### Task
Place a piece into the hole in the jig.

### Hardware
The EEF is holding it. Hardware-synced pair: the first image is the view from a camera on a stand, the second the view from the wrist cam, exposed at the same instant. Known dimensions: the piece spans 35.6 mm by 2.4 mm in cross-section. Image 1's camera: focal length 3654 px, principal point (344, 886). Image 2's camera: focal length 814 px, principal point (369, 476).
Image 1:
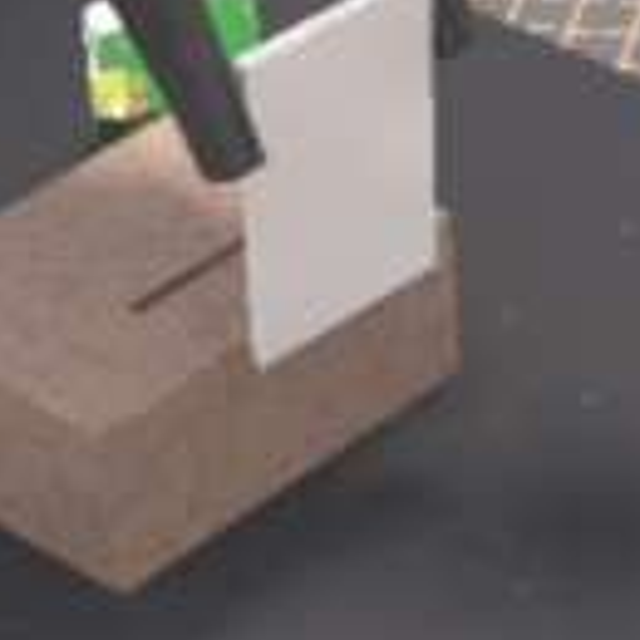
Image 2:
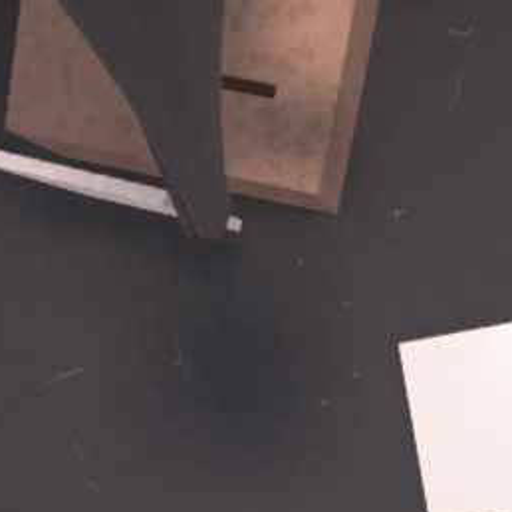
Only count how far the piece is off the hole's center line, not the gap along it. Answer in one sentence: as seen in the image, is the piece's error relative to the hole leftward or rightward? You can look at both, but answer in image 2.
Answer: Its error is leftward.

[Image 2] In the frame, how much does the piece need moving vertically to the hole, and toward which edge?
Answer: 28 mm, toward the top edge

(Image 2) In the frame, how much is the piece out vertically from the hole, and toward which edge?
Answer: 28 mm, toward the bottom edge

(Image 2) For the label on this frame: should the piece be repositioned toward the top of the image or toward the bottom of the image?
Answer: Top

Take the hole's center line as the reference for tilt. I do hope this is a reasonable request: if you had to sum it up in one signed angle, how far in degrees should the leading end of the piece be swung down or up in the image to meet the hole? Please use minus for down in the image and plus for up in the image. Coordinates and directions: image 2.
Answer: -2°

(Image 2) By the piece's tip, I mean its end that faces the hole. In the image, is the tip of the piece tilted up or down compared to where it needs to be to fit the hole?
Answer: up
